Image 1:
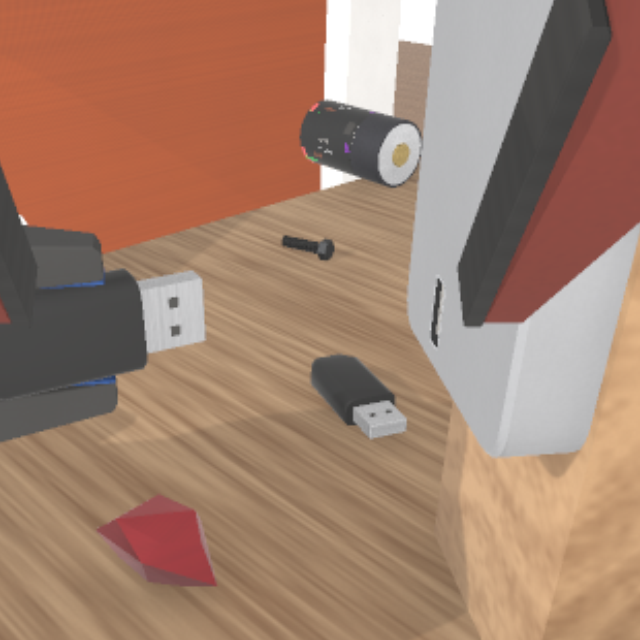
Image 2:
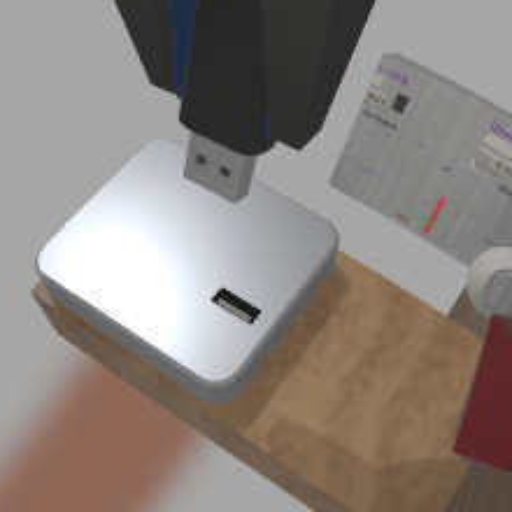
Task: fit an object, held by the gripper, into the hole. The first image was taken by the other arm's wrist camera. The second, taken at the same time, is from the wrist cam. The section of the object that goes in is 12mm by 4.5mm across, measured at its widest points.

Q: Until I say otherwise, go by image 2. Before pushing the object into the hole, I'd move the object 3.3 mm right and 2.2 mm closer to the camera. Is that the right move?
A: Not yet. Tilt the object's rear end 12 deg left and 15 deg closer to the camera, pivoting on its tip. Then make that move, and slide it straight in.
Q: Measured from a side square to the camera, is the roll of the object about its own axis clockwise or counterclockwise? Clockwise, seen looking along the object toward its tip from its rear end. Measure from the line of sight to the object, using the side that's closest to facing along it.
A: clockwise
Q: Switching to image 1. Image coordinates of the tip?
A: (199, 305)
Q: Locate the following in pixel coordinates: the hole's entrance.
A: (437, 313)
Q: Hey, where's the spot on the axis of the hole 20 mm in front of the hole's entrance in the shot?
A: (331, 319)
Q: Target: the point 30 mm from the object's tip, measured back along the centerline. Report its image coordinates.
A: (35, 340)
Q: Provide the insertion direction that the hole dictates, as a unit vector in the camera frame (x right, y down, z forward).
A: [0.99, -0.07, 0.08]
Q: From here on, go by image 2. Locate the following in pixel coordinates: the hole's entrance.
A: (236, 305)
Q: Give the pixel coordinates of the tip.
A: (215, 186)
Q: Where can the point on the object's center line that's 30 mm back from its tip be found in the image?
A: (245, 39)
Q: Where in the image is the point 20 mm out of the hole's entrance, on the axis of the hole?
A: (235, 262)
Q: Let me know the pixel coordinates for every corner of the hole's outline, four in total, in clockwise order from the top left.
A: (221, 286), (262, 311), (251, 325), (210, 300)
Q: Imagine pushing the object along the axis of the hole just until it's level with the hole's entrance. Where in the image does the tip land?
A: (222, 298)
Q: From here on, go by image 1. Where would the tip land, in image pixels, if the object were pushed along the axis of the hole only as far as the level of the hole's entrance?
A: (439, 292)
